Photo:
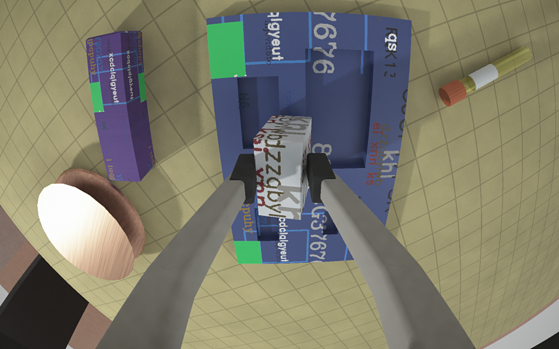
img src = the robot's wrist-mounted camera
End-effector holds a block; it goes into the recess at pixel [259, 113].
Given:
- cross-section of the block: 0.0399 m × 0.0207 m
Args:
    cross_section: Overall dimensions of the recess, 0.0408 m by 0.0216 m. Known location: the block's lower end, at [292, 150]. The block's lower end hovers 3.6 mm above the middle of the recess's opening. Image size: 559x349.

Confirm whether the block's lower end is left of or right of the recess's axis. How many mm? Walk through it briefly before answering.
Leading end at [292, 150], recess at [259, 113]
Gap along the axis ≈ 3.6 mm
Pushed straight in, it lands at [291, 147]
Its miss has a component of 33.9 px right
Scale that way ≈ 1.81 px/mm
Offset = 33.9 / 1.81 = 18.7 mm
So: Right, 18.7 mm
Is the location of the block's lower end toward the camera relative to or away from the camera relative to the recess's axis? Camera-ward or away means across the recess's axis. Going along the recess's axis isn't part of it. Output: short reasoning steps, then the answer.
Leading end at [292, 150], recess at [259, 113]
Gap along the axis ≈ 3.6 mm
Pushed straight in, it lands at [291, 147]
Its miss has a component of 32.3 px away from the camera
Scale that way ≈ 1.7 px/mm
Offset = 32.3 / 1.7 = 19.0 mm
So: Away
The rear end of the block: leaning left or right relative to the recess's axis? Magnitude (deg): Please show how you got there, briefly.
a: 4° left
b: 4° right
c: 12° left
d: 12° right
Leading end at [292, 150]
30 mm back along its center line: [280, 176]
If it were straight, that would be at [294, 175]
The difference has a component of 13.4 px left
At about 2.18 px/mm, that's 13.4 / 2.18 = 6.1 mm
Its rear end leans asin(6.1 / 30) = 12° that way, so its leading end points right
So: c
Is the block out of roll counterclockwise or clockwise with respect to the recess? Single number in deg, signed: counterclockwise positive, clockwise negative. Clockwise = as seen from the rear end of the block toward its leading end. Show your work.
Across its leading end, its midline runs from [274, 148] to [309, 151]
Matched to the recess, that would run from [274, 149] to [309, 151]
So it's rolled about 1° clockwise
So: -1
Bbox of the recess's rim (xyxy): [237, 75, 280, 149]
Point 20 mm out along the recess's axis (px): [256, 124]
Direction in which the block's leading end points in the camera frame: [0.21, -0.48, 0.85]
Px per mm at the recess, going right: 1.8
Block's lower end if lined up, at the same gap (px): [259, 115]
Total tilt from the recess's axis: 12°
